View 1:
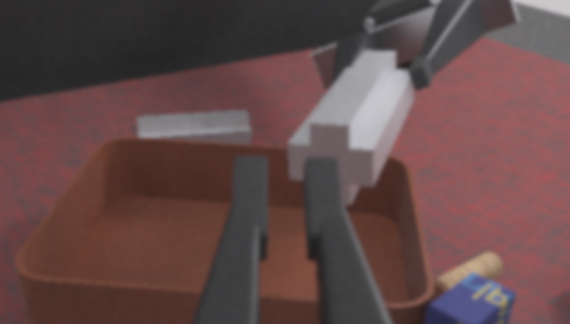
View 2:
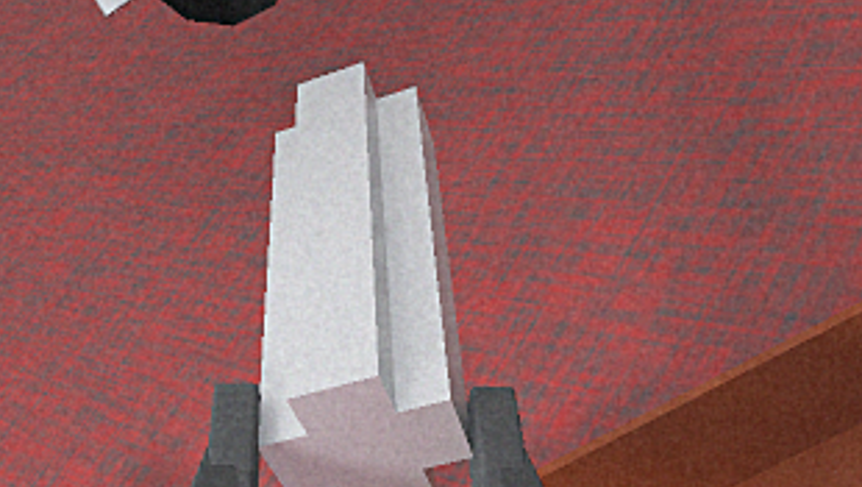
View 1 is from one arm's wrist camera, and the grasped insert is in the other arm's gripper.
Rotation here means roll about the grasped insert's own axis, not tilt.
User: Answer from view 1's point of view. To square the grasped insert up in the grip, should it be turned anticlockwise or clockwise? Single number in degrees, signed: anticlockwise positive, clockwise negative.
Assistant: +21.6
